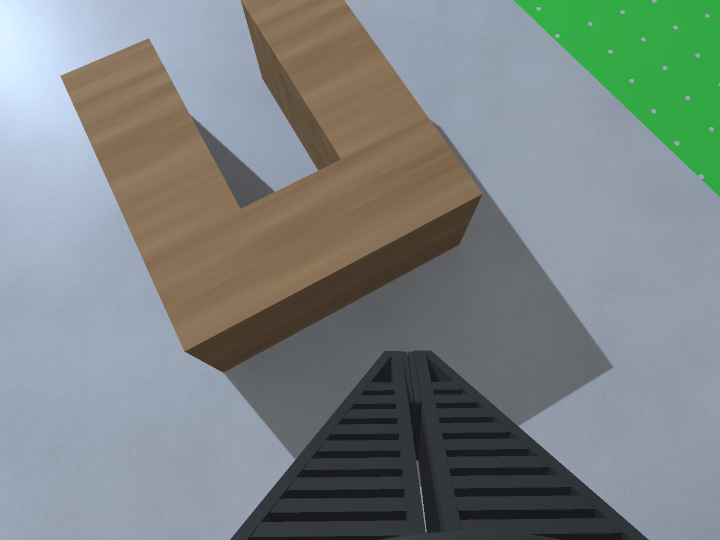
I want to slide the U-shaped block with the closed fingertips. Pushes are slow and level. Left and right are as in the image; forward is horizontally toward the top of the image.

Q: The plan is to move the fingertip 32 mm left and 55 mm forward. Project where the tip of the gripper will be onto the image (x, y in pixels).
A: [280, 172]

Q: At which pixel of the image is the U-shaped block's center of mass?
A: [278, 176]

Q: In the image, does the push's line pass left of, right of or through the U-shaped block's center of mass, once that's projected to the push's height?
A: Through it

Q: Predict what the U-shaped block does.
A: It slides along with almost no turn.

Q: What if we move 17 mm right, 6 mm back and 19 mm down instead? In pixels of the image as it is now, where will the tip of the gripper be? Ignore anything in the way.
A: [467, 411]

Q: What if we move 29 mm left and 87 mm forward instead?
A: [297, 73]
